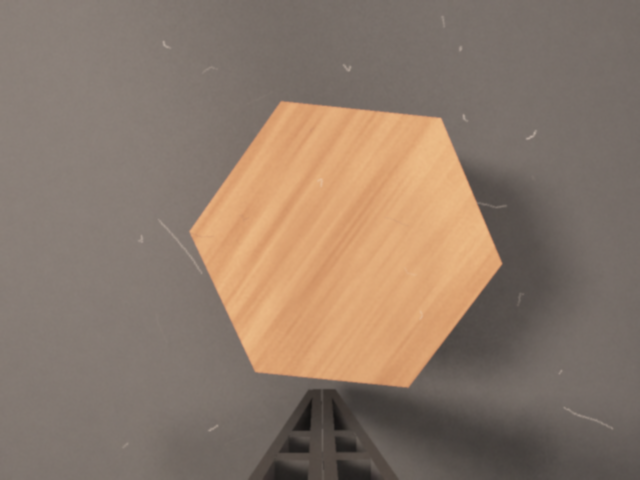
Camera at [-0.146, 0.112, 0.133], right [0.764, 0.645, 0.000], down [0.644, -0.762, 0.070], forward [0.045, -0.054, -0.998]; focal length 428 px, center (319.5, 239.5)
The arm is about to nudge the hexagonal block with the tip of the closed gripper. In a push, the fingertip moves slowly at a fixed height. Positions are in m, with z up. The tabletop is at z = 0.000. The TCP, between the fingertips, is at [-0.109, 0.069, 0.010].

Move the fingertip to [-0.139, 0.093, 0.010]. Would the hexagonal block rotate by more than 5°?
Yes

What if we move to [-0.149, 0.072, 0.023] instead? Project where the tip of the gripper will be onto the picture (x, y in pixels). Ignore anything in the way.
[212, 322]

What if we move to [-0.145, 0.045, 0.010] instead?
[175, 386]

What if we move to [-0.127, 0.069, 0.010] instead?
[277, 365]
